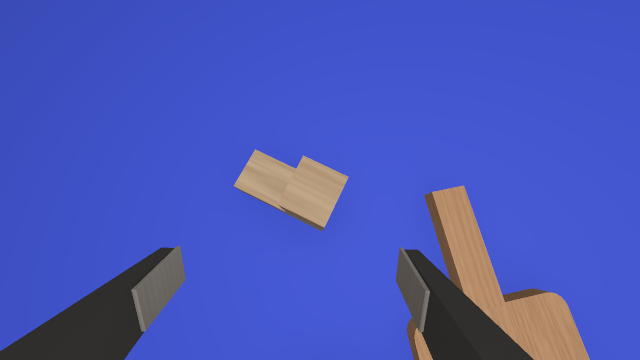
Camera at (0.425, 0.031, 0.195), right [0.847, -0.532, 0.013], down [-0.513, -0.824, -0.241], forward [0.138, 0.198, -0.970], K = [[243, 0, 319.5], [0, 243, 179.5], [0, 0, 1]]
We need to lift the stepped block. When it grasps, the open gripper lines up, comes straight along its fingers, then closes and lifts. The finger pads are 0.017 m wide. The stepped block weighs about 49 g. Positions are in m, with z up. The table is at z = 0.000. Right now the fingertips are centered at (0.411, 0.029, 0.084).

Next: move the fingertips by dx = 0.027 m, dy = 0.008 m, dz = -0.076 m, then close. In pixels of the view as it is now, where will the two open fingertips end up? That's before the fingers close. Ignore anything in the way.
(265, 223) and (387, 224)

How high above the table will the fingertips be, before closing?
0.008 m

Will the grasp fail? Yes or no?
Yes

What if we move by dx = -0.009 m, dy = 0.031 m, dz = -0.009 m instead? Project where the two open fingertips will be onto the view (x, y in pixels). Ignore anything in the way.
(150, 214) and (339, 215)

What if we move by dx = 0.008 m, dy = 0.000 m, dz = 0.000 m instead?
(201, 252) and (412, 253)
